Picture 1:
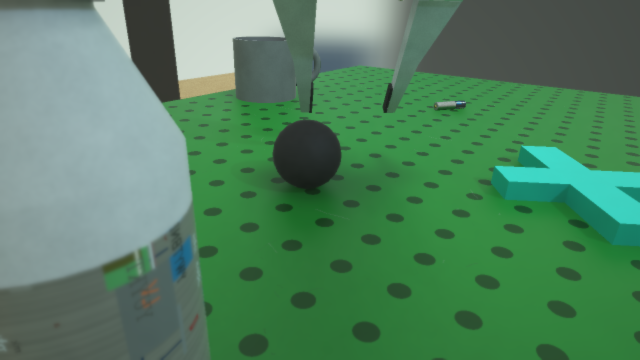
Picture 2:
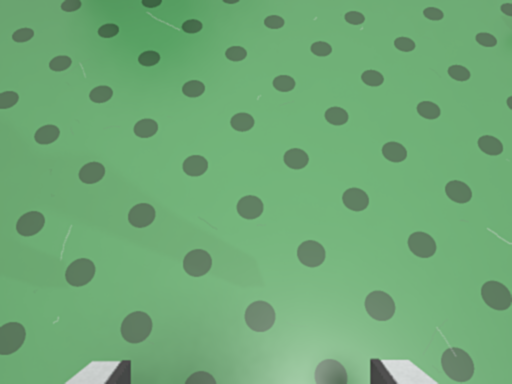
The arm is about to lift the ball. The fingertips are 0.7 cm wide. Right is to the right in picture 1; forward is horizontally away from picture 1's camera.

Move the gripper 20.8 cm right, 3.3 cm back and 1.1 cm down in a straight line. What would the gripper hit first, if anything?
Nothing
